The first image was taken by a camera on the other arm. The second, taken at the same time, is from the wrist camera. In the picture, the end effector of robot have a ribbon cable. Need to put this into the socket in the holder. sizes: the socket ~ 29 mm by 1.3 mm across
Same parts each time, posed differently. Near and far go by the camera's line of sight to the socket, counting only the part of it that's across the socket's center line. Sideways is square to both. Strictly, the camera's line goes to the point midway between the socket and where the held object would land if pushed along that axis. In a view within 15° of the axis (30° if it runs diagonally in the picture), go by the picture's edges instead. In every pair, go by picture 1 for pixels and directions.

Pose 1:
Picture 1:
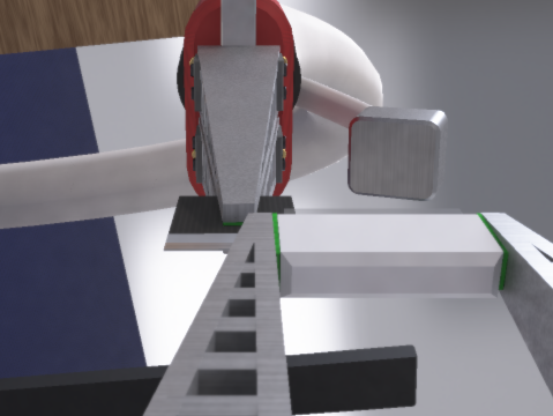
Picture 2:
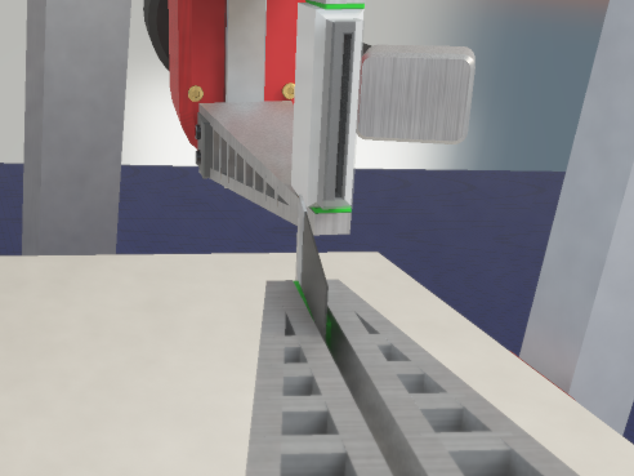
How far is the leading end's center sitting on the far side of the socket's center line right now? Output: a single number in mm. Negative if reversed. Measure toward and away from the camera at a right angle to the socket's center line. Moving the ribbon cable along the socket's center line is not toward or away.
4
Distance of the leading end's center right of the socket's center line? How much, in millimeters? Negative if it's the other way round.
-27
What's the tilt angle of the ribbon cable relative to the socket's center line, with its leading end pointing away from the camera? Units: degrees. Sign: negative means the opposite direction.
-7
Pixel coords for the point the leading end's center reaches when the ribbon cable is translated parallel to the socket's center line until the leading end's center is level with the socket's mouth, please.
(233, 259)
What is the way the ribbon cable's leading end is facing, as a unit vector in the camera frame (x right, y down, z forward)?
[0.01, 0.25, -0.97]

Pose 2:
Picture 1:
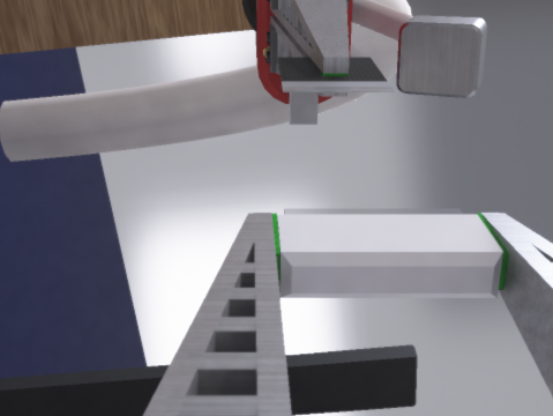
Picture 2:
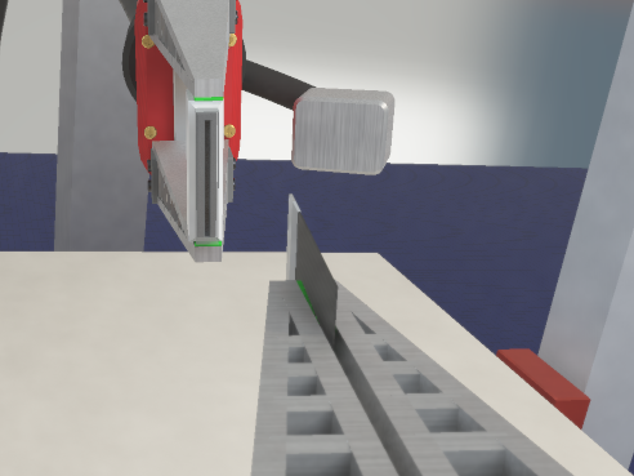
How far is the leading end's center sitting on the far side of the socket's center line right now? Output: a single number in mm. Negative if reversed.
-11
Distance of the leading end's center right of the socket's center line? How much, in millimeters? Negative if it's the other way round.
4
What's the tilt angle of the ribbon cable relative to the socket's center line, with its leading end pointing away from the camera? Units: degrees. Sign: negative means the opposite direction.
0
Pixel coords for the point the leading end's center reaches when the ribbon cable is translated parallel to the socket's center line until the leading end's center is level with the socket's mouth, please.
(371, 165)
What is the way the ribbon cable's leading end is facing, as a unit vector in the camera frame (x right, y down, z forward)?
[0.00, 0.37, -0.93]

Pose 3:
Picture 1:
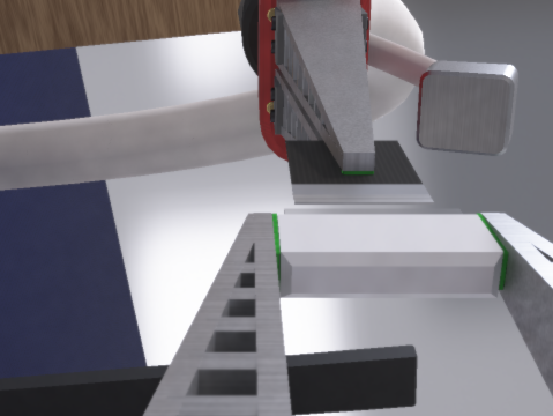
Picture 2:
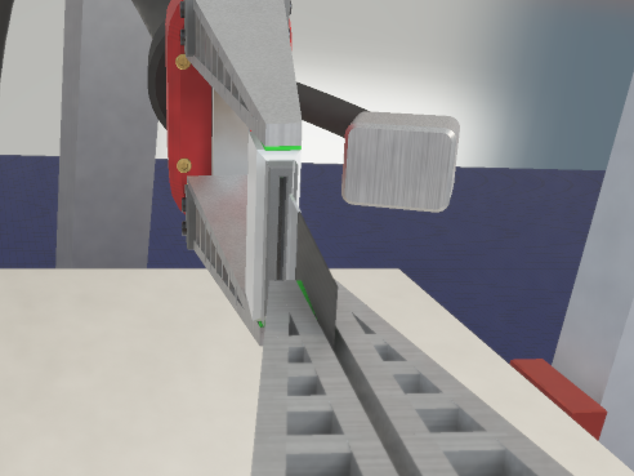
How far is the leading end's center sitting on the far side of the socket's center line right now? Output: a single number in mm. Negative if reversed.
0
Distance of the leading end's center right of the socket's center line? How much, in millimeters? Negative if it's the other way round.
0
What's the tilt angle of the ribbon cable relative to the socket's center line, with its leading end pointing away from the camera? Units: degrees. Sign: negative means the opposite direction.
0
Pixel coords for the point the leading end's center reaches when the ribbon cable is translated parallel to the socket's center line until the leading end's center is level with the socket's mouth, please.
(370, 221)
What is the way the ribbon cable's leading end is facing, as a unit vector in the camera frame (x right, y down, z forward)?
[0.00, 0.37, -0.93]

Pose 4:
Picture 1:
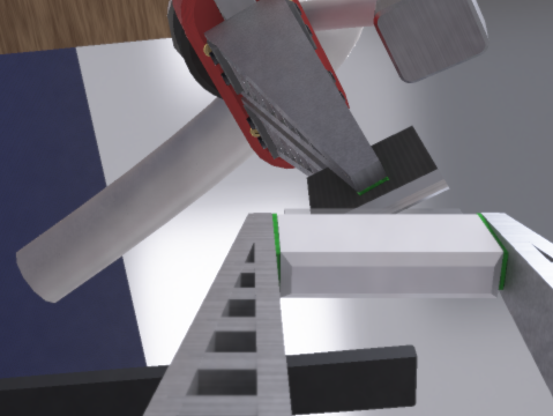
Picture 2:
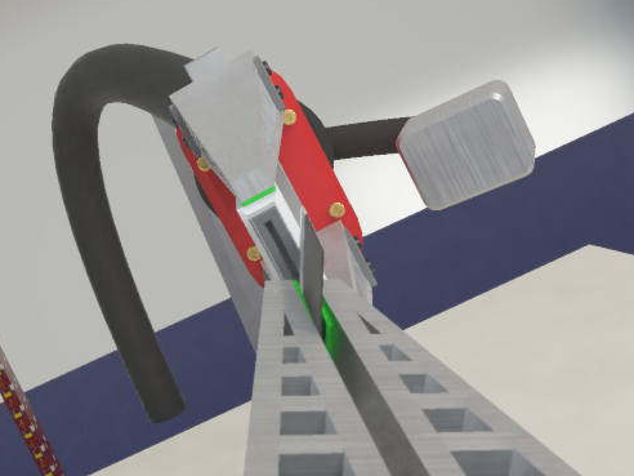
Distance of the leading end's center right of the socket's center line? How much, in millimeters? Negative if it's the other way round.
2
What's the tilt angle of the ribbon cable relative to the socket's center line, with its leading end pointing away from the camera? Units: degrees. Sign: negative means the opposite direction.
-1
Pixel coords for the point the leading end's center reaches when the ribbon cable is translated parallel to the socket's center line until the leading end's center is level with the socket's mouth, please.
(381, 220)
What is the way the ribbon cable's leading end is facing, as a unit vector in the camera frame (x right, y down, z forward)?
[-0.03, 0.36, -0.93]

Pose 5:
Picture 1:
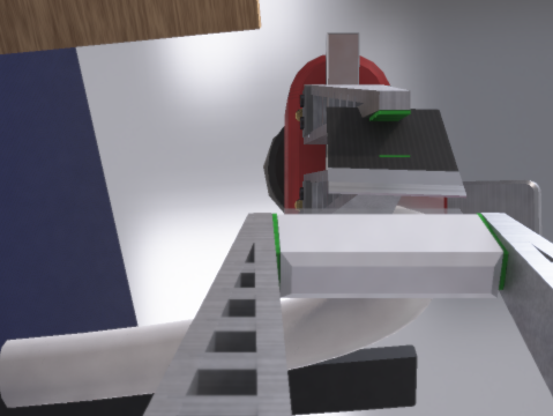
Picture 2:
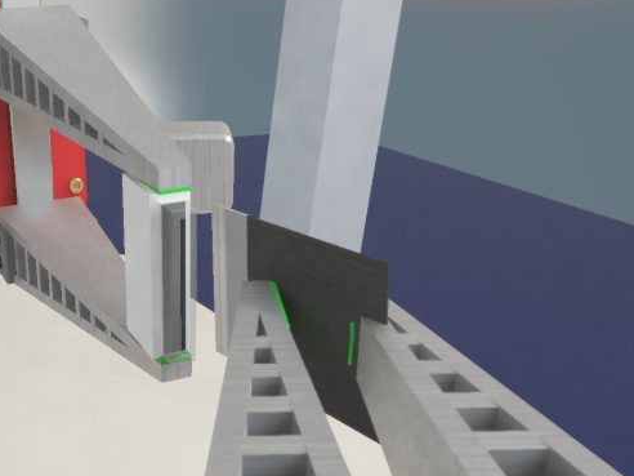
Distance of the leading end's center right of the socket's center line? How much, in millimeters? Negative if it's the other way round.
7
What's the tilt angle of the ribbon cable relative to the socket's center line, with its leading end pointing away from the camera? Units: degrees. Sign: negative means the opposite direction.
7
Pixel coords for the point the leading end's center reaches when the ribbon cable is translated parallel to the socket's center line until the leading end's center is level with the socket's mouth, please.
(409, 219)
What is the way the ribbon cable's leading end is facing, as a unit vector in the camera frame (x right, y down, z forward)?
[-0.07, 0.52, -0.85]
